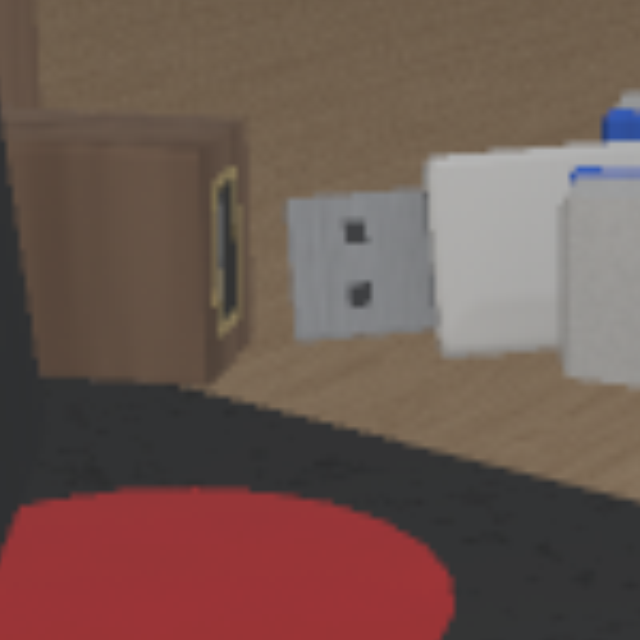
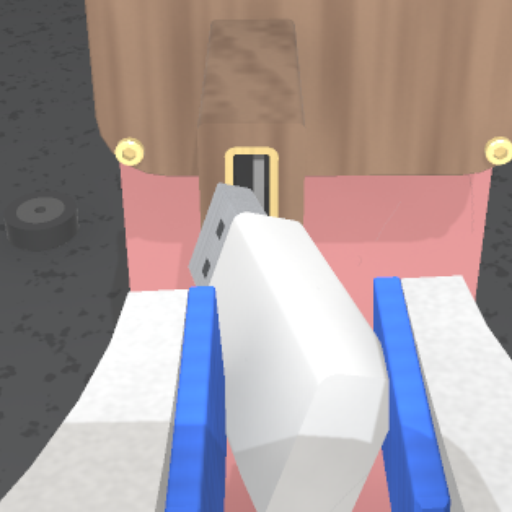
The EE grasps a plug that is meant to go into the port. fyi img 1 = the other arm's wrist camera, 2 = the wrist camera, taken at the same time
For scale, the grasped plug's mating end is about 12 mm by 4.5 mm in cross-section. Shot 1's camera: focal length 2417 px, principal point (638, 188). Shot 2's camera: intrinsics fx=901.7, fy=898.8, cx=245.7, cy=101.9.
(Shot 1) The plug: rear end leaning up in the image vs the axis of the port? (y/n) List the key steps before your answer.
Leading end at (290, 271)
20 mm back along its center line: (524, 251)
If it were straight, that would be at (521, 284)
The difference has a component of 33.9 px up in the image
At about 11.75 px/mm, that's 33.9 / 11.75 = 2.9 mm
Its rear end leans asin(2.9 / 20) = 8° that way, so its leading end points down in the image
So: yes

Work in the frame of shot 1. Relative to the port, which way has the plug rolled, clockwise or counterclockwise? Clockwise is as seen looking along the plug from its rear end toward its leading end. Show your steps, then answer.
Across its leading end, its midline runs from (285, 201) to (296, 341)
Matched to the port, that would run from (284, 203) to (297, 338)
So it's rolled about 21° clockwise
So: clockwise

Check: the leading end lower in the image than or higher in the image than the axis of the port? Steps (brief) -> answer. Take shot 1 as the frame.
Leading end at (290, 271), port at (226, 250)
Gap along the axis ≈ 6.9 mm
Pushed straight in, it lands at (212, 266)
Its miss has a component of 16.9 px down in the image
Scale that way ≈ 11.58 px/mm
Offset = 16.9 / 11.58 = 1.5 mm
So: lower

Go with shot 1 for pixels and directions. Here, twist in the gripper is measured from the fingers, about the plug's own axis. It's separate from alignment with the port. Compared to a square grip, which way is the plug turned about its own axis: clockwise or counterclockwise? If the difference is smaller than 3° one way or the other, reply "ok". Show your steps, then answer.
Across its leading end, its midline runs from (285, 201) to (296, 341)
Square in the fingers, that would run from (284, 204) to (297, 336)
So it's rolled about 24° clockwise
So: clockwise

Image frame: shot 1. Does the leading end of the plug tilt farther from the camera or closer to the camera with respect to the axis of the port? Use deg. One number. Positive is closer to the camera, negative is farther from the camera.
15

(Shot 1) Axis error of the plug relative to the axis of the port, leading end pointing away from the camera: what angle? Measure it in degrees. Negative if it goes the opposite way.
-15

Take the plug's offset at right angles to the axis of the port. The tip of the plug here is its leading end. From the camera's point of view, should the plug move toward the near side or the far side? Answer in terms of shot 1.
Toward the far side.

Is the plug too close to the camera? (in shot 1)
Yes.
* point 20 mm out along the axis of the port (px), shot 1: (451, 263)
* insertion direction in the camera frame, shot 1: [-0.99, -0.05, 0.14]
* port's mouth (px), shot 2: (251, 195)
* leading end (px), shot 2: (219, 227)
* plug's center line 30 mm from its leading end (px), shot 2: (298, 386)
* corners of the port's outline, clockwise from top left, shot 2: (232, 154), (270, 154), (269, 234), (234, 234)
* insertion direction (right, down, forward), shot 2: [0.01, -0.44, 0.90]
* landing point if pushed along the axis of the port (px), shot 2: (221, 197)

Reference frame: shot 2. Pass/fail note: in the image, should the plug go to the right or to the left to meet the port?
To the right

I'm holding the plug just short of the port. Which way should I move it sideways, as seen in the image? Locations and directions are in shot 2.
Right.
